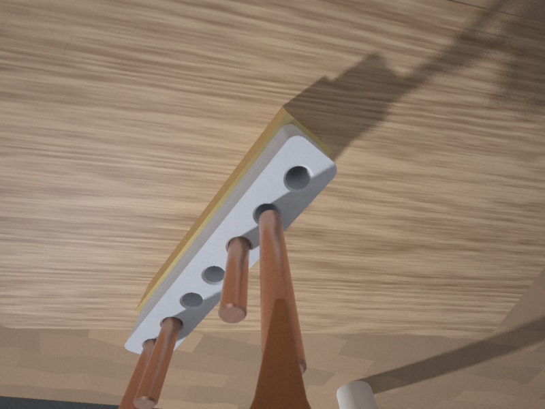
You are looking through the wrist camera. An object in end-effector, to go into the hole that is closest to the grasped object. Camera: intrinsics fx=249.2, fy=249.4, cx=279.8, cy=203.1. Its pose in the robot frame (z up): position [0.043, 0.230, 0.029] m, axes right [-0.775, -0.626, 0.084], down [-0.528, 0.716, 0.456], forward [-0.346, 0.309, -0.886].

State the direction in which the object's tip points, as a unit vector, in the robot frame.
[0.00, 0.00, -1.00]

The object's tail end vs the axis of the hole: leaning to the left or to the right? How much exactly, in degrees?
0.0 degrees

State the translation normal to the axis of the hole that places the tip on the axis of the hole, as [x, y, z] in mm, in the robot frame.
[1.3, 1.0, 0.0]

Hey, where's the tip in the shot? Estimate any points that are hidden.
[270, 218]

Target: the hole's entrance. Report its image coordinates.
[267, 215]

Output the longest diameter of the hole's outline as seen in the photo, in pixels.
24 px

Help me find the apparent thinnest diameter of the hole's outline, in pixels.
21 px

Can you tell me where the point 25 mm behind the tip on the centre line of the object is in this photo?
[272, 242]

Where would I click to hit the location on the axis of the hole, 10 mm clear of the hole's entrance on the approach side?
[267, 223]

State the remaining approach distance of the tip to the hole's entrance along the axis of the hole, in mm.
4.9 mm

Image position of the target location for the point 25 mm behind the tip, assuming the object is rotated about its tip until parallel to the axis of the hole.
[272, 242]

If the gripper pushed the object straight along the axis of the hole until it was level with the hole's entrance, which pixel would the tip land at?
[269, 214]
